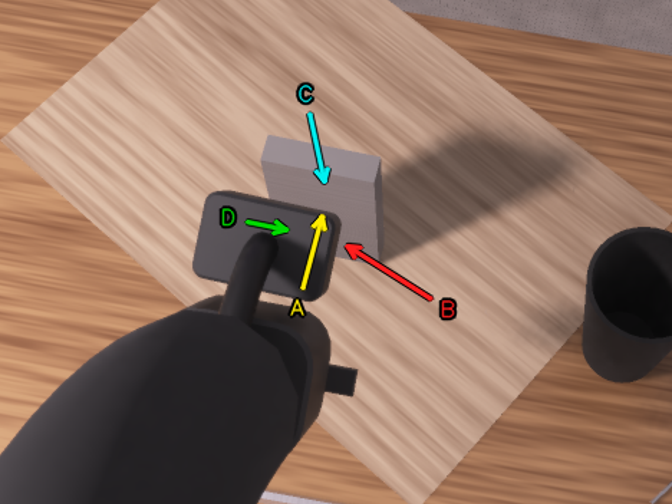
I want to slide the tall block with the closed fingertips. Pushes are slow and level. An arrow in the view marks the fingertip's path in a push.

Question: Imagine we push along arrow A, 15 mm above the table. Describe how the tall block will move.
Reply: It slides, and turns clockwise by about 40° (seen from above).
